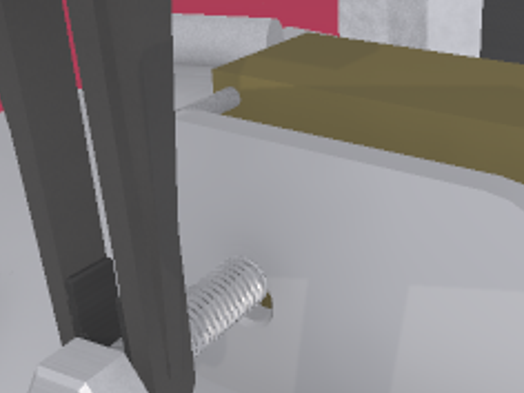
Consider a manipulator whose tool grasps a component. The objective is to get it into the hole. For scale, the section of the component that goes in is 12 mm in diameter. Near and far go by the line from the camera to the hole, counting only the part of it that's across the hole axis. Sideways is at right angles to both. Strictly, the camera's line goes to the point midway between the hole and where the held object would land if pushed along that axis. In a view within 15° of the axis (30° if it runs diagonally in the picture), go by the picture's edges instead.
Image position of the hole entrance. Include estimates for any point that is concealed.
[245, 297]
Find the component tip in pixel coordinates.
[246, 278]
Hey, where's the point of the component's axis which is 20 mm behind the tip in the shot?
[188, 324]
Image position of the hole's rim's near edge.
[261, 286]
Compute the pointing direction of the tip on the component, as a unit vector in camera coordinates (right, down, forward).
[0.47, -0.43, 0.77]
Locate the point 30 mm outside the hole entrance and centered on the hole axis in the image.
[148, 367]
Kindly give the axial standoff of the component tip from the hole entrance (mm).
1.2
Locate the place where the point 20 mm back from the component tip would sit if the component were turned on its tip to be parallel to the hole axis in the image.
[183, 322]
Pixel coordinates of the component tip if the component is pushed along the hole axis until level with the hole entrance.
[249, 276]
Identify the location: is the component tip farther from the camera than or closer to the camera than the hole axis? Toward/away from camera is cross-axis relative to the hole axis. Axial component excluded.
Closer
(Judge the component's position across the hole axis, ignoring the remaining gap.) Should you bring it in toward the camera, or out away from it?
Out away from it
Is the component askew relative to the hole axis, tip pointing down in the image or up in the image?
Up
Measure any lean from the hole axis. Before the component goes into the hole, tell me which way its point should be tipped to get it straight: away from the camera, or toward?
Toward
